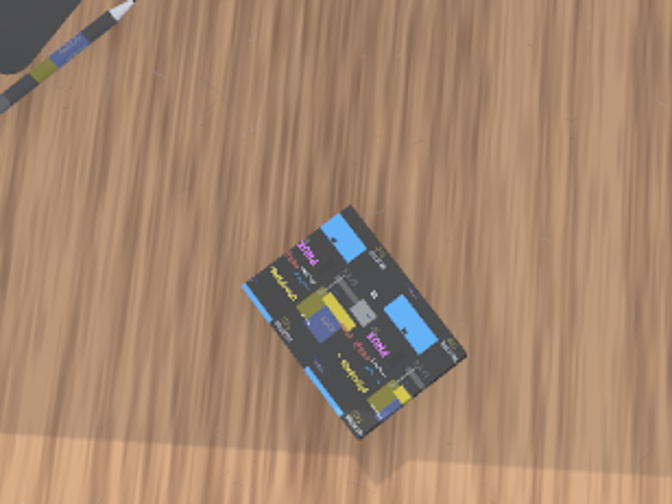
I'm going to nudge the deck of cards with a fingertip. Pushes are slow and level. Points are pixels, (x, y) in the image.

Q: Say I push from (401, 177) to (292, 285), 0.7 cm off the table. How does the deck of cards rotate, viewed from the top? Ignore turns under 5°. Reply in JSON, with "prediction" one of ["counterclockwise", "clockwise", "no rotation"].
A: {"prediction": "counterclockwise"}
